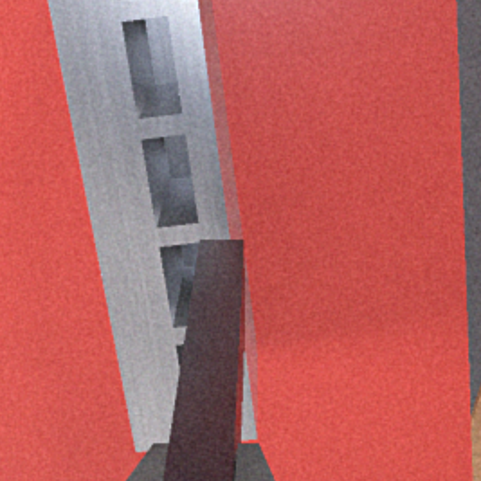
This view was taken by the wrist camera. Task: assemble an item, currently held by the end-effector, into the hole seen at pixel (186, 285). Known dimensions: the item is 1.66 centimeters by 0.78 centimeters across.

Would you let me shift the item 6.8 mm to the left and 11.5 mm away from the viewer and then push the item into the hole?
No. Tilt the item's tail end 3.0° toward the viewer, pivoting on its tip. Twist it 6.5° anticlockwise, as seen from its tail end. Then make that move, and push it straight in.
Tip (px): x=223, y=284
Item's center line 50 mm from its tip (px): x=211, y=417
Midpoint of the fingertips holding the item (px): x=208, y=472
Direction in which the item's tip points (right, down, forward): [-0.01, -0.51, 0.86]
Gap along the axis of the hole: 29.9 mm
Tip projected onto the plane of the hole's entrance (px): x=227, y=236
